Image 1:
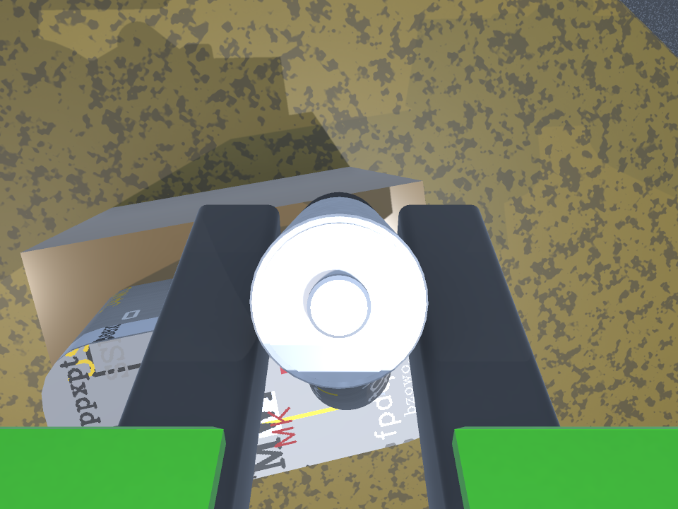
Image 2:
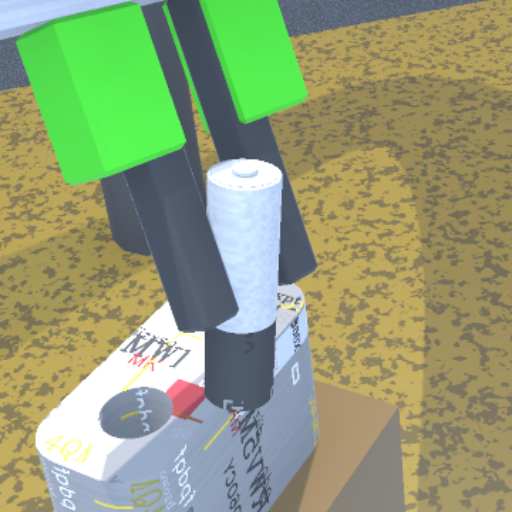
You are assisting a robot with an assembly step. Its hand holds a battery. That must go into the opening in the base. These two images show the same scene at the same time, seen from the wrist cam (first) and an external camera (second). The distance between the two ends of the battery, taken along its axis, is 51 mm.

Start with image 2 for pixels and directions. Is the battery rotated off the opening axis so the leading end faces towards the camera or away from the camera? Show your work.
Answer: If it were straight, the battery would be seen about 49° from end-on
It's seen about 54° from end-on
Its back end leans 54 - 49 = 5° away from the camera, so its leading end points towards the camera
Answer: Towards

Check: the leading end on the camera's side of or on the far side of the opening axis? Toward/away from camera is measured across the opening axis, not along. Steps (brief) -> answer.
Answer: Image 2: leading end at [238, 391], opening at [135, 412]
Image 1: leading end at [338, 236], opening at [349, 370]
Let g be the gap along the axis, d the offset away from image 2's camera, and s the offset to the right in image 2
s ≈ 22.6 mm
In image 2 it looks -1.2 mm out along the axis: 0.76 g + 0.65 d - 0.04 s = -1.2
In image 1 it looks 8.1 mm across the axis (right is positive): -0.89 d - 0.45 s = 8.1
Solving: g = 17.2 mm, d = -20.5 mm
Answer: Camera's side
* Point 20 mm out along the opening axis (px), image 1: [371, 413]
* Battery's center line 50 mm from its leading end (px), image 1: [338, 304]
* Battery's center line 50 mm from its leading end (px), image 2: [244, 172]
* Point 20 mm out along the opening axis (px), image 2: [120, 343]
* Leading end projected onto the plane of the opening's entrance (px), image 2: [248, 451]
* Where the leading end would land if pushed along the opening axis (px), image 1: [324, 222]
